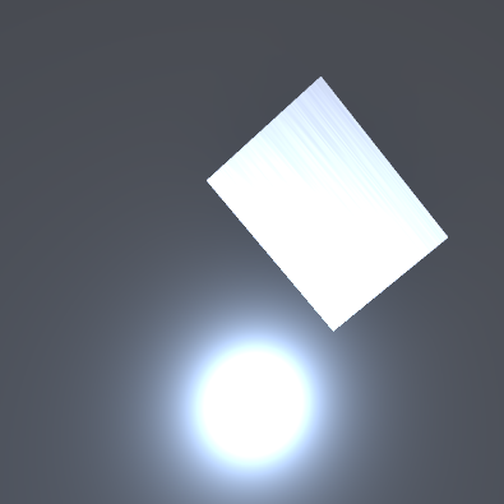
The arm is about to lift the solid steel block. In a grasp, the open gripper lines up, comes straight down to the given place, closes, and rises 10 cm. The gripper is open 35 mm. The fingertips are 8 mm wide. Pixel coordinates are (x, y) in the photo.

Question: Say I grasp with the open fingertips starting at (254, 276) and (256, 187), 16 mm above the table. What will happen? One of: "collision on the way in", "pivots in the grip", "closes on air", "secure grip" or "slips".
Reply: collision on the way in
